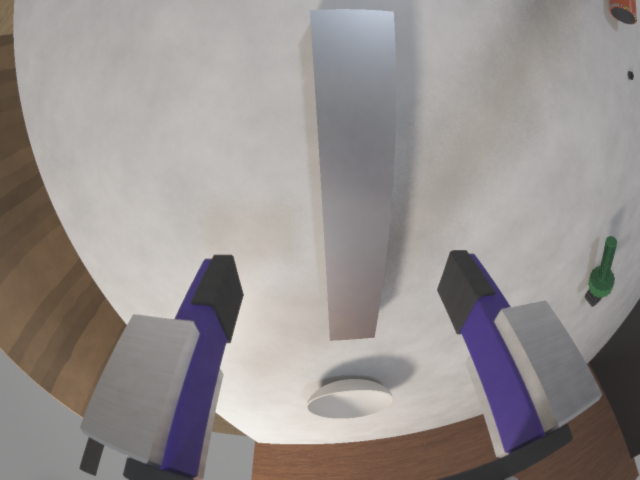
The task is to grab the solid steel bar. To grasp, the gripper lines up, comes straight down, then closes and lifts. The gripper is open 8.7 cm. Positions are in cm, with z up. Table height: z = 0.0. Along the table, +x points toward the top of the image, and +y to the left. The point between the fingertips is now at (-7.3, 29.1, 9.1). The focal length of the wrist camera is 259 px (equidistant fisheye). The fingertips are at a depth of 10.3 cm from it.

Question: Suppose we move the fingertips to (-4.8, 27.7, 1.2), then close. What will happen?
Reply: It swings in the fingers, since they grip too far from its center of mass.
